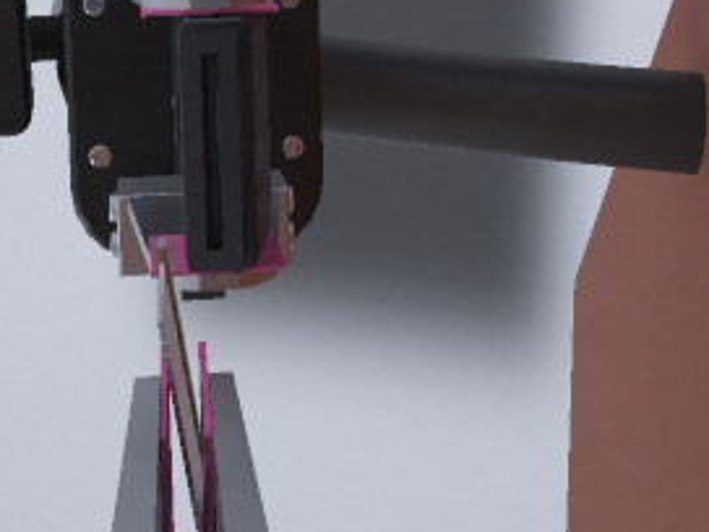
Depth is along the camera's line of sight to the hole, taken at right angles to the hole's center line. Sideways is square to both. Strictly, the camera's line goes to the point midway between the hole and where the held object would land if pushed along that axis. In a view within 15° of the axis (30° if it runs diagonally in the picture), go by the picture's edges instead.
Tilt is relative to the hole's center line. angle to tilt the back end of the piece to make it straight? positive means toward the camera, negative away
-7°

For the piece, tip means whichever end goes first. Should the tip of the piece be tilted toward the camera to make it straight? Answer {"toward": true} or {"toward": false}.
{"toward": true}

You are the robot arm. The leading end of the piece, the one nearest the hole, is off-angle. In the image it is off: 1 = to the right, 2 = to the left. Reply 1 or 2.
2

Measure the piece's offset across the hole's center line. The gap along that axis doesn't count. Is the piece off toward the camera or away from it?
away

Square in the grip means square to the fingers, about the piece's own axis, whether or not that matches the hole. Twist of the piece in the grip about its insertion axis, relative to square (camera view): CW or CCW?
CCW

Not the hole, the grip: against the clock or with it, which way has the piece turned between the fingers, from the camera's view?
against

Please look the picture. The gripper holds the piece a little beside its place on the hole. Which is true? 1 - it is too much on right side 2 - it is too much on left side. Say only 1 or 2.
1

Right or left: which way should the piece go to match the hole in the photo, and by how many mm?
Left, 10 mm

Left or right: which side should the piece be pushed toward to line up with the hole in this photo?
left

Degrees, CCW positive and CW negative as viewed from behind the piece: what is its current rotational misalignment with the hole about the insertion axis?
8°
